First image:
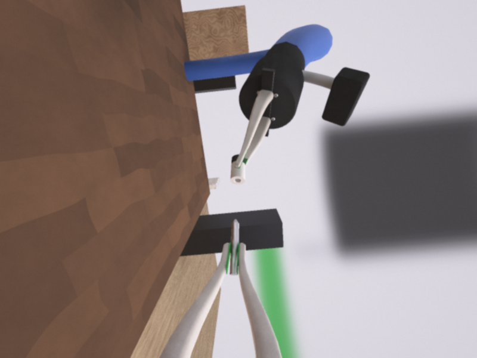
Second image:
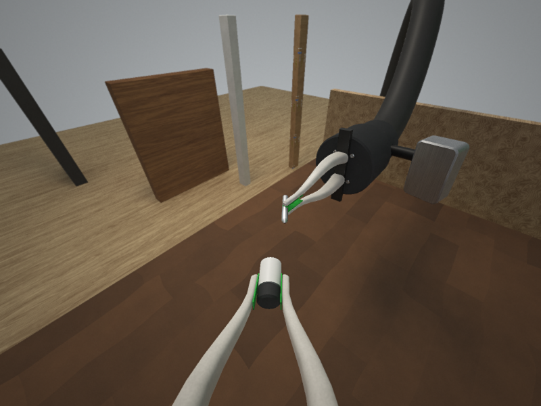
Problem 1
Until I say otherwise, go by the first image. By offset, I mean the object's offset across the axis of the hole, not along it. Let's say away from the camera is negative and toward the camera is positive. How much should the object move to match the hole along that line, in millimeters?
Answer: -9 mm

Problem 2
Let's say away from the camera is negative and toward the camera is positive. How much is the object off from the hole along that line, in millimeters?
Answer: +9 mm
